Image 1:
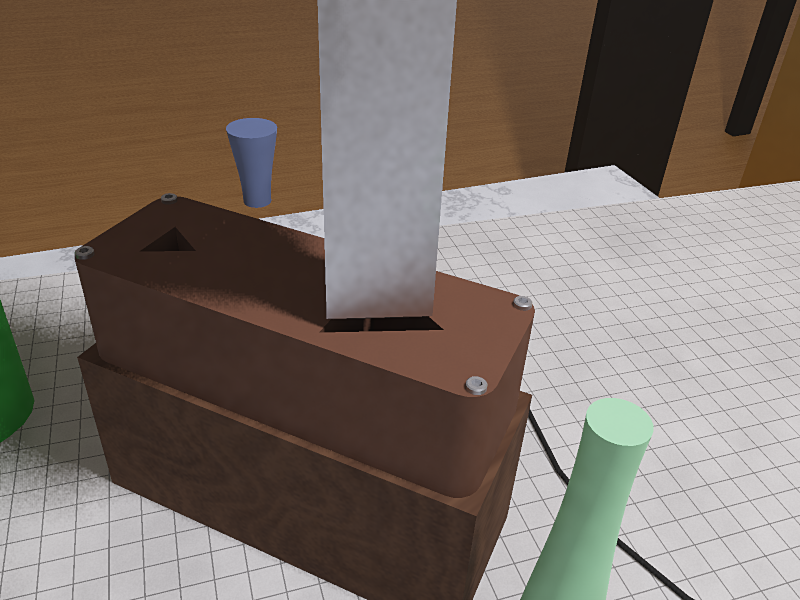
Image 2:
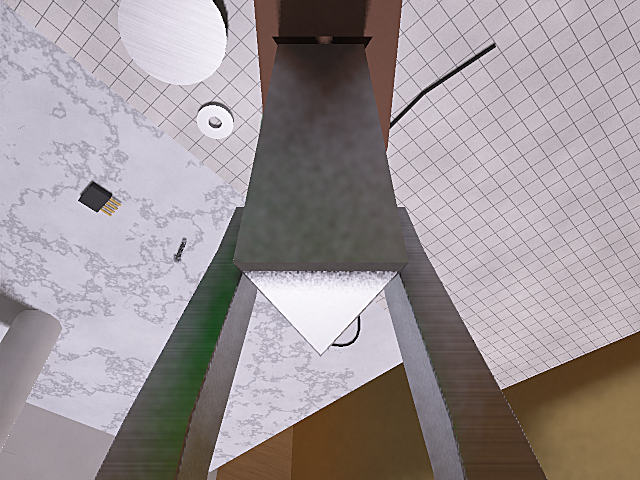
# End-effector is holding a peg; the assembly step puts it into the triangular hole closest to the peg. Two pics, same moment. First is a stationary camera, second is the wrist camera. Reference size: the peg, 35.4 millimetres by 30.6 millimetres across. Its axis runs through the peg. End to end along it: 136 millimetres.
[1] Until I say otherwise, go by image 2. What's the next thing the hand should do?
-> It's lined up and straight, so push it straight in.
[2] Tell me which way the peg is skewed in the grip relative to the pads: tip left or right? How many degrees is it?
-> 0°
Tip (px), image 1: x=377, y=302
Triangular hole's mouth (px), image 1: x=379, y=309
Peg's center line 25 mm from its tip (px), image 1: x=379, y=240
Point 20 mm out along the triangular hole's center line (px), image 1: x=381, y=261
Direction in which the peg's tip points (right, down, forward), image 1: [-0.04, 0.81, 0.58]
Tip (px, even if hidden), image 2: x=320, y=67
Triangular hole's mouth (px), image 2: x=322, y=65
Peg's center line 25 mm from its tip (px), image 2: x=320, y=91
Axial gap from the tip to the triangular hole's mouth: 3.4 mm
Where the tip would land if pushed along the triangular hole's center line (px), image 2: x=320, y=64
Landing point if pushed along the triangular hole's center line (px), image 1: x=377, y=309
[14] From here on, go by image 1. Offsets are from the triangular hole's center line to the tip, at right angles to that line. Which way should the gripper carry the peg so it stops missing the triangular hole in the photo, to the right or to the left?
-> It should carry it to the right.
